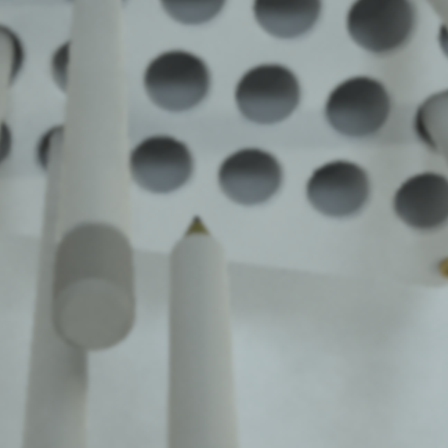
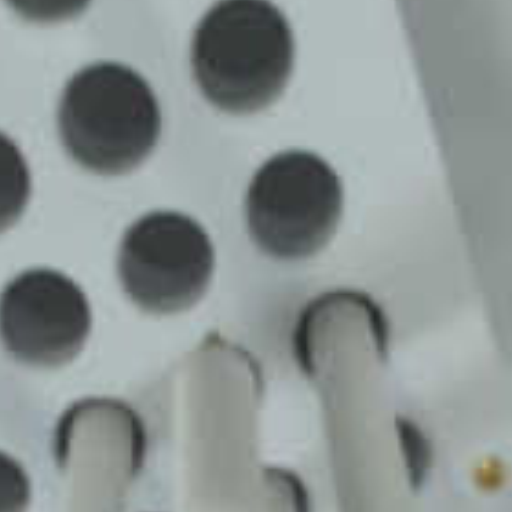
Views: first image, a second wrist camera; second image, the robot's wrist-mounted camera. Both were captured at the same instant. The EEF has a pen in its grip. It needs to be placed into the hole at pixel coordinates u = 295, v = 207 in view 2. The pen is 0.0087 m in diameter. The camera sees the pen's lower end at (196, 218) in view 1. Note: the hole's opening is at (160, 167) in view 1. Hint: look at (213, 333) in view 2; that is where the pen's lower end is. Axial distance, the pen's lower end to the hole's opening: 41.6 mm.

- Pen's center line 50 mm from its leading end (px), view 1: (201, 391)
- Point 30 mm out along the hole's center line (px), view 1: (168, 241)
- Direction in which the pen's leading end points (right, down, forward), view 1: [0.04, -0.37, 0.93]
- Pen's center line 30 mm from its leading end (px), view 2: (218, 455)
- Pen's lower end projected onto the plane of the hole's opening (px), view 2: (208, 225)
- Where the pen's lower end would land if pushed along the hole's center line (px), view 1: (182, 117)
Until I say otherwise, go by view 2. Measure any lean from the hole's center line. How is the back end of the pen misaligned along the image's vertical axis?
Tilted down
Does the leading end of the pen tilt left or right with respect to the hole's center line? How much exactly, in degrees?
0 deg
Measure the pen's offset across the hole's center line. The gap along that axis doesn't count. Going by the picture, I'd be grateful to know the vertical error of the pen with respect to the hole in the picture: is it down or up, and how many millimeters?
Down, 2 mm
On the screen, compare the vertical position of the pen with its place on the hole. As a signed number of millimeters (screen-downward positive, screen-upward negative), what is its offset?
+2 mm
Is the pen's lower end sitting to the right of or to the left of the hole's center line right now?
Left
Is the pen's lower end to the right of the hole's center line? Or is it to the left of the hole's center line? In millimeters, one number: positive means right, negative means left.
-11
